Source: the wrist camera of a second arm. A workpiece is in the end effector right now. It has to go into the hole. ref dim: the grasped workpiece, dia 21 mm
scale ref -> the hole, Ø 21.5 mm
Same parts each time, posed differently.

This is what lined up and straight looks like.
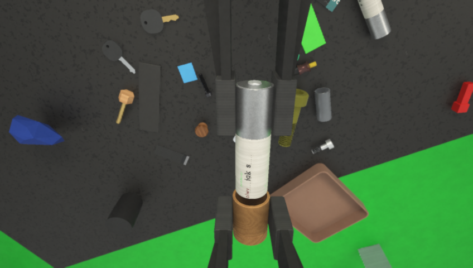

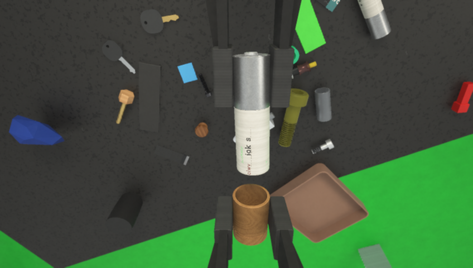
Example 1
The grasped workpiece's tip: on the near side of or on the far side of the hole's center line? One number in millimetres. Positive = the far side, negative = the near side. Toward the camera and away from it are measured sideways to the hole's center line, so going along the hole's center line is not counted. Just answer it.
4.0
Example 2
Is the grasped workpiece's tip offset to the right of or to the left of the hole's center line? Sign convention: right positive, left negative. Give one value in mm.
0.6
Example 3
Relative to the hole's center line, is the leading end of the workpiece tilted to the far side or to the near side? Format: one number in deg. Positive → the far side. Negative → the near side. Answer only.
-3
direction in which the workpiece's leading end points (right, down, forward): [0.04, 0.92, 0.38]

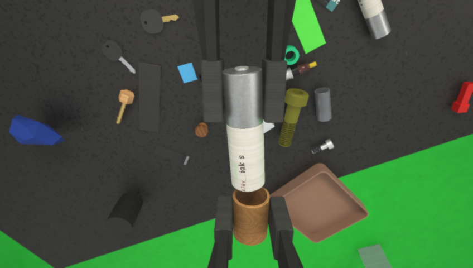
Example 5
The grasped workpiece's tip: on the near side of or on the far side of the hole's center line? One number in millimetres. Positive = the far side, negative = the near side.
-3.7
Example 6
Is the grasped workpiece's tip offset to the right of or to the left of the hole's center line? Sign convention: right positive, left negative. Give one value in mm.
-2.2
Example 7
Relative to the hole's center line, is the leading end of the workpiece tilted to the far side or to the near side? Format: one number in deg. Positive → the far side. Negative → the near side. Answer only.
0
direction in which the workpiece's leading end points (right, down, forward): [0.07, 0.90, 0.43]

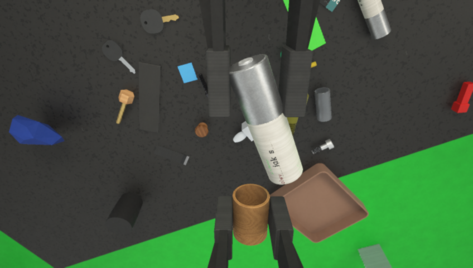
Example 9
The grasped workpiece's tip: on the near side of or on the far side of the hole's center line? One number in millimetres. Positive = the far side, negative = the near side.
-4.1
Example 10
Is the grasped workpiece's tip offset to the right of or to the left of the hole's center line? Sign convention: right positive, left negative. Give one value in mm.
20.6
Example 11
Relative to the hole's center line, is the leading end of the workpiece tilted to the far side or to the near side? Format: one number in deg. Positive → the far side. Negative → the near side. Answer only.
7
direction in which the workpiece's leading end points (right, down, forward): [0.36, 0.81, 0.46]

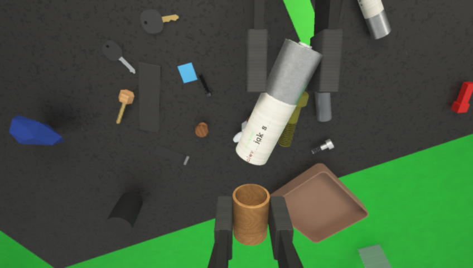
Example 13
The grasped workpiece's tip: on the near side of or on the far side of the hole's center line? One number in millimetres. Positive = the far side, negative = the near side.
3.1
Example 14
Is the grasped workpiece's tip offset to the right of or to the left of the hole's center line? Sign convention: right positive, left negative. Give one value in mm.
-0.9
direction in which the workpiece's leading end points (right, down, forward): [-0.37, 0.83, 0.42]
